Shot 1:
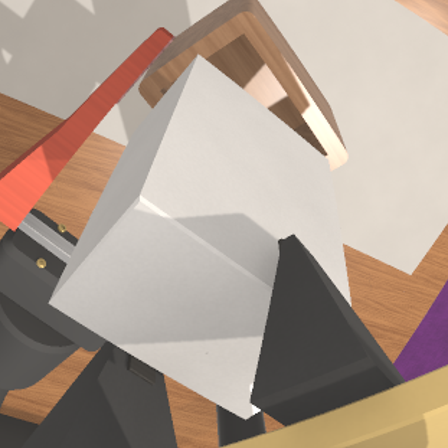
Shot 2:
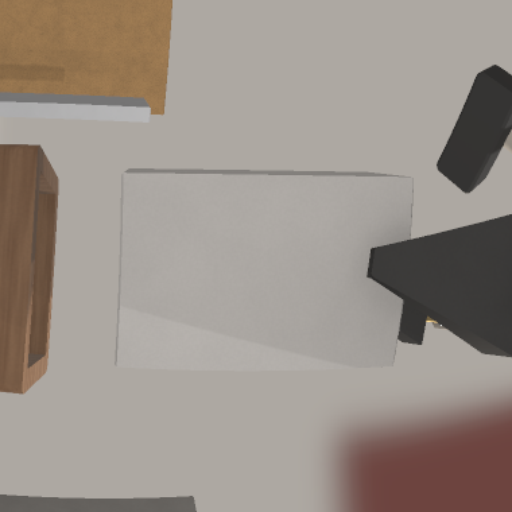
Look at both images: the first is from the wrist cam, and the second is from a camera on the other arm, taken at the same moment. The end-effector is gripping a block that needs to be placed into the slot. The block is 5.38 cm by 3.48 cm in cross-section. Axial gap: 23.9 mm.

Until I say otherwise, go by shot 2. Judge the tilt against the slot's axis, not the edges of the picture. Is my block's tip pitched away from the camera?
Yes.
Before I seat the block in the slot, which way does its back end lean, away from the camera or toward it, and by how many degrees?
Toward the camera, by 2.8 degrees.
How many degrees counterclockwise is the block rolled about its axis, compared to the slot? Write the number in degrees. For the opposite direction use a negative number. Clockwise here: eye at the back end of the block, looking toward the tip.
15.2
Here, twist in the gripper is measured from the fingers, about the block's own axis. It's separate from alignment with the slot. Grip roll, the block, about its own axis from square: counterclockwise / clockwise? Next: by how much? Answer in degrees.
15.2° counterclockwise
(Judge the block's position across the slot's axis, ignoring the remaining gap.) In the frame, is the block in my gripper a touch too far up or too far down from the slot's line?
up
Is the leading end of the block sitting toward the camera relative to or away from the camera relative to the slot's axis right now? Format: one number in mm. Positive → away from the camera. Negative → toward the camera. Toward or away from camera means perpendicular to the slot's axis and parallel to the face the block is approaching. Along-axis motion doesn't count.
-2.6
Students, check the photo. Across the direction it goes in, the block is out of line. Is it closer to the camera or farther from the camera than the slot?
Closer
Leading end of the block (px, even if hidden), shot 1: (231, 144)
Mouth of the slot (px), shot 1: (246, 122)
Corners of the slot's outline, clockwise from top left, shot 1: (159, 90), (243, 33), (328, 154), (247, 201)
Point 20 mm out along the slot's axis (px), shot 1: (245, 145)
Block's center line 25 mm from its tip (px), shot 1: (224, 183)
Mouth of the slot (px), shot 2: (43, 271)
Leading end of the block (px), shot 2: (122, 260)
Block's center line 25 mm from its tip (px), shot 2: (205, 262)
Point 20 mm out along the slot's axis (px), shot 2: (108, 274)
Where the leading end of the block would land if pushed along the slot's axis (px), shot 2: (43, 257)
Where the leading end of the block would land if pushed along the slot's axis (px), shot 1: (233, 117)
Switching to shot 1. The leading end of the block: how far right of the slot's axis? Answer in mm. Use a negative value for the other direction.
-4.8
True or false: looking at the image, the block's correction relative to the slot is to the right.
True
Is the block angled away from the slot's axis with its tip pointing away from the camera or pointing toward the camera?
Toward
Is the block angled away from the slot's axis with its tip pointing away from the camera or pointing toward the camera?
Toward
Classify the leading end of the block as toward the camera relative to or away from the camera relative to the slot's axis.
Toward
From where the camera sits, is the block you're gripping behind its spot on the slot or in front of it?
In front
